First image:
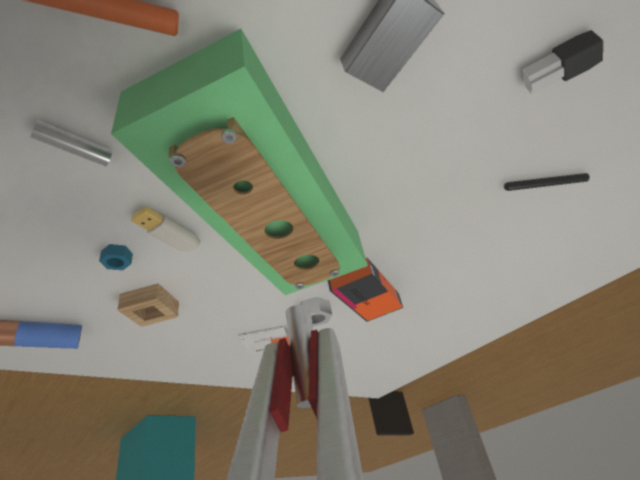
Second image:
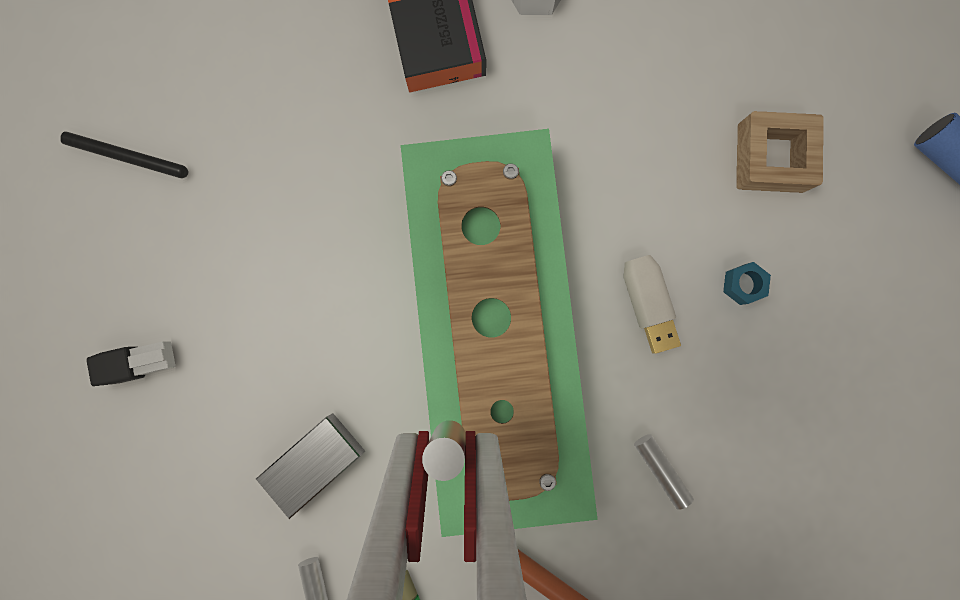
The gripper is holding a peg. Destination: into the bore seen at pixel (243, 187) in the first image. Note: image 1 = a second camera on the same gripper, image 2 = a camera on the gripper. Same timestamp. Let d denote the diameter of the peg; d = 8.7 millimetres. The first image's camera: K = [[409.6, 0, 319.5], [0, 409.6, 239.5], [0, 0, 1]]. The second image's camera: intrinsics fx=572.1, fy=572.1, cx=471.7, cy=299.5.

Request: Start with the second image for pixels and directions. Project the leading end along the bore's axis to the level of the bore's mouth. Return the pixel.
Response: x=458, y=407
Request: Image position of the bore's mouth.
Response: x=502, y=411
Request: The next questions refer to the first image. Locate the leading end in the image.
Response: x=297, y=310
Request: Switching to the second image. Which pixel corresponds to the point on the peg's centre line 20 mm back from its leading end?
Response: x=446, y=449
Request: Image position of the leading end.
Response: x=449, y=437
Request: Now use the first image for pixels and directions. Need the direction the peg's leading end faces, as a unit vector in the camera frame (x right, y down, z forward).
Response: [-0.16, -0.80, 0.58]
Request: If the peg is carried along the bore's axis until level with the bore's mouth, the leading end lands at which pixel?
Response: x=278, y=178
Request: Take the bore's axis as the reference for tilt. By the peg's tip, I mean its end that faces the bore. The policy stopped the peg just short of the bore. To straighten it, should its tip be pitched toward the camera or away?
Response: Its tip should be pitched away from the camera.
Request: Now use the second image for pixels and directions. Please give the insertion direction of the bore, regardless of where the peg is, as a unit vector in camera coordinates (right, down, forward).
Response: [0.01, 0.07, 1.00]
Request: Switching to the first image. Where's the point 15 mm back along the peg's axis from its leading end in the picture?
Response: x=303, y=351
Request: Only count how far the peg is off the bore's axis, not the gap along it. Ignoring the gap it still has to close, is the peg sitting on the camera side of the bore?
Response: Yes
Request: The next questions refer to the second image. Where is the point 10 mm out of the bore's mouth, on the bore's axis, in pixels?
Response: x=503, y=415
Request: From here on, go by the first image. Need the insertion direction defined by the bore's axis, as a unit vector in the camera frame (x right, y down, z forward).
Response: [-0.16, -0.78, 0.60]
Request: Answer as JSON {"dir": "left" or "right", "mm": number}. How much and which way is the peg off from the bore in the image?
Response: {"dir": "right", "mm": 16.3}
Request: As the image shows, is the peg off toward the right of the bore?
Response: Yes
